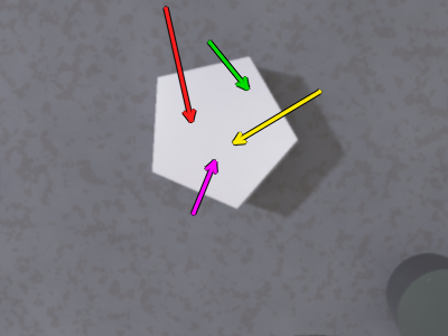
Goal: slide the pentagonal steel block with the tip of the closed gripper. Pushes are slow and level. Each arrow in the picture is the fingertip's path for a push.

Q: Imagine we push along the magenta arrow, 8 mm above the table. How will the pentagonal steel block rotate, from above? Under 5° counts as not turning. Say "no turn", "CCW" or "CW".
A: no turn
